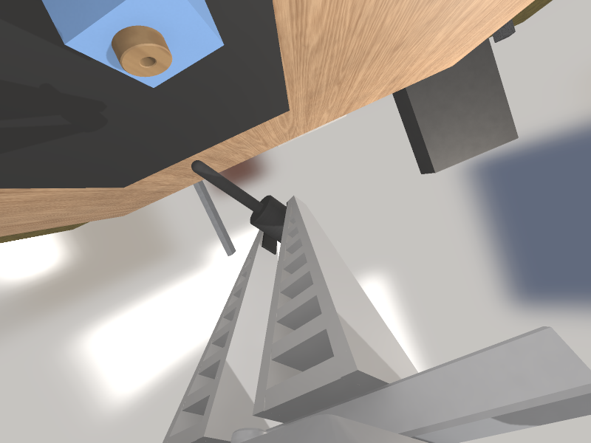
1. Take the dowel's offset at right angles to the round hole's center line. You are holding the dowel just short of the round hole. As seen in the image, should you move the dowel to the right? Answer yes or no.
Yes
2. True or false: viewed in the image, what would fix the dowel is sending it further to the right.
True
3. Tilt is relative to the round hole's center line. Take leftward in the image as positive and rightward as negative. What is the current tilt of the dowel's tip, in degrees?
32.4°
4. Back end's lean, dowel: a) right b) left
a
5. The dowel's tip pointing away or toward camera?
toward
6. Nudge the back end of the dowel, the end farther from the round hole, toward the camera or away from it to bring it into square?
Toward the camera
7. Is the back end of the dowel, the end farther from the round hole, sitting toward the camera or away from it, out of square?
Away from it
